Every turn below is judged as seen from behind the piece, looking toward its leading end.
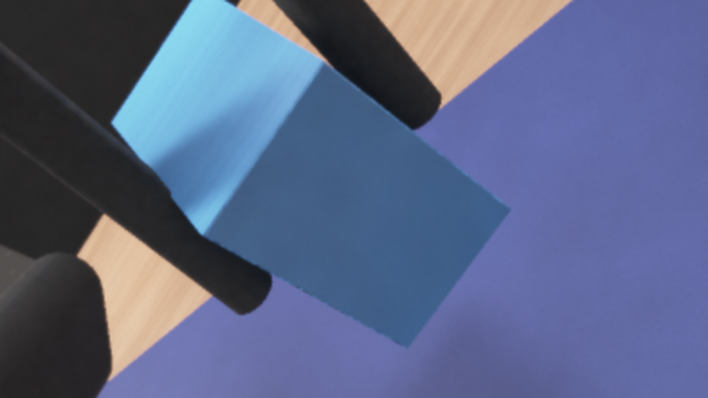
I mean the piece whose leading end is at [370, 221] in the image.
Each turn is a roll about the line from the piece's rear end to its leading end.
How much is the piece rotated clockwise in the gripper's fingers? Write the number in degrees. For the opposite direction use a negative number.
+9
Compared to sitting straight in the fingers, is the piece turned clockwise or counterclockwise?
clockwise
